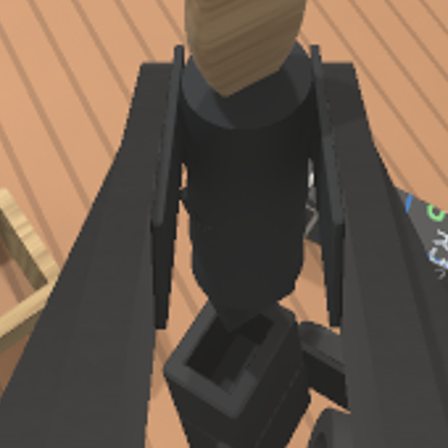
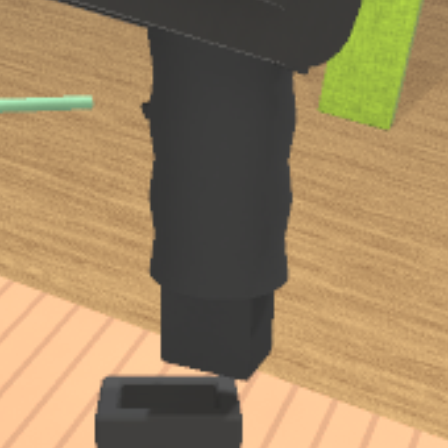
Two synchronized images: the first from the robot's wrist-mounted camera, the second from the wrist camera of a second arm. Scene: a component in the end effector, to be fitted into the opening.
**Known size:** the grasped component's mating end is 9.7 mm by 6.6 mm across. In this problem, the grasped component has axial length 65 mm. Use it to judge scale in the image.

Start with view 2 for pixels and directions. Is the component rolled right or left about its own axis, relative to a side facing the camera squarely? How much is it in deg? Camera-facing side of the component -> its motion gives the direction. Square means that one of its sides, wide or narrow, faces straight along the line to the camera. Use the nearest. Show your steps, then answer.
Across its leading end, its midline runs from (176, 349) to (258, 367)
Square to the camera, that would run from (172, 357) to (261, 359)
So it's rolled about 22° left
=> 22° left

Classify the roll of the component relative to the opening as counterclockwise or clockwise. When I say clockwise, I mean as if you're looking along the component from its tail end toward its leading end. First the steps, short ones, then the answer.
Across its leading end, its midline runs from (176, 349) to (258, 367)
Matched to the opening, that would run from (172, 358) to (261, 358)
So it's rolled about 26° clockwise
=> Clockwise

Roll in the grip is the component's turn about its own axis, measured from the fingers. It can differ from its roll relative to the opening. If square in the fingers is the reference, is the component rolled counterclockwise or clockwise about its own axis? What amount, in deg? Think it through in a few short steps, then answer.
Across its leading end, its midline runs from (176, 349) to (258, 367)
Square in the fingers, that would run from (191, 341) to (243, 377)
So it's rolled about 31° counterclockwise
=> 31° counterclockwise

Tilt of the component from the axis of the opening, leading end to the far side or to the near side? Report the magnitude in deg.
8° to the far side
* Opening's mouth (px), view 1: (229, 341)
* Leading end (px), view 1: (248, 291)
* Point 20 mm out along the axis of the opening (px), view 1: (206, 252)
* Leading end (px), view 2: (216, 358)
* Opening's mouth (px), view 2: (168, 394)
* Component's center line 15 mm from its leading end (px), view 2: (219, 222)
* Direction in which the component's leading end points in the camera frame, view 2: [0.00, 0.92, 0.39]
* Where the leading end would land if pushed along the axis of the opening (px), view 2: (216, 395)
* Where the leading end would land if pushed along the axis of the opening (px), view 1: (252, 308)
